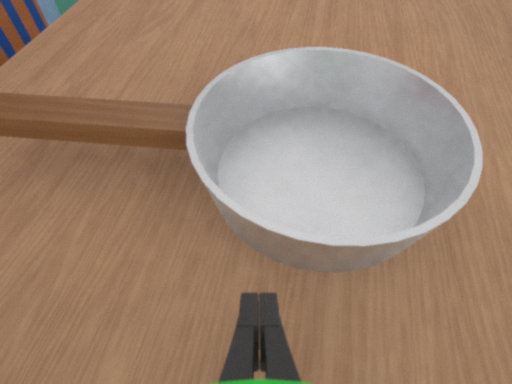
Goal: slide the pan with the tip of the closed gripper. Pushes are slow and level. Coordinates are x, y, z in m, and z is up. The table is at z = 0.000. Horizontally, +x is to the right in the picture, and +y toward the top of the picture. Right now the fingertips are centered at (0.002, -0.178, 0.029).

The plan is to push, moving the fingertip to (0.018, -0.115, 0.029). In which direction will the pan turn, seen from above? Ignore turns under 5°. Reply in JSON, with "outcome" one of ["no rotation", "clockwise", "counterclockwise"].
{"outcome": "no rotation"}

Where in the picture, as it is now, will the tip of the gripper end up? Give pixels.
(291, 183)

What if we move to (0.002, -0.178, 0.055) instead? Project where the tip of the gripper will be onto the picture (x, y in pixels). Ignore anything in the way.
(258, 284)

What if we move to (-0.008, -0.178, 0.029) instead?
(232, 313)
